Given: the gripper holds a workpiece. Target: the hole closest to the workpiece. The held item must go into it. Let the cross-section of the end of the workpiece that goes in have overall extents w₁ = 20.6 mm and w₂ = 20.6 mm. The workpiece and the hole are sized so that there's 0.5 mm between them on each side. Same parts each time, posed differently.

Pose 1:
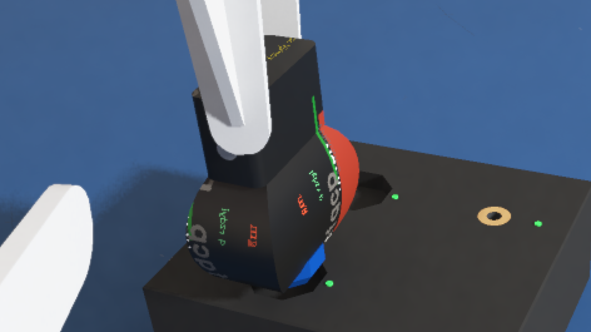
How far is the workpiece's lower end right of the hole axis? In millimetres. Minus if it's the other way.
0.3
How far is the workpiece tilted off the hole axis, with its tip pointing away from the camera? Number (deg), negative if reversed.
0.0
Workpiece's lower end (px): (287, 271)
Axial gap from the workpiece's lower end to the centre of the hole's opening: 1.2 mm

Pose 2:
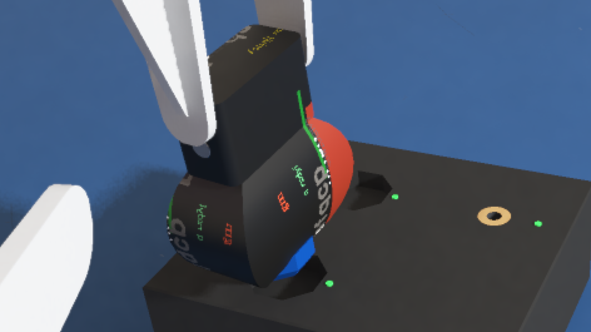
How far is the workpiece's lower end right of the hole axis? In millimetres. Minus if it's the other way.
-1.8
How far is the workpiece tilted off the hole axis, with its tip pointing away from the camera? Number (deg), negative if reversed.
3.2
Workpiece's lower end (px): (278, 261)
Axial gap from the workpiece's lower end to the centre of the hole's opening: 5.3 mm
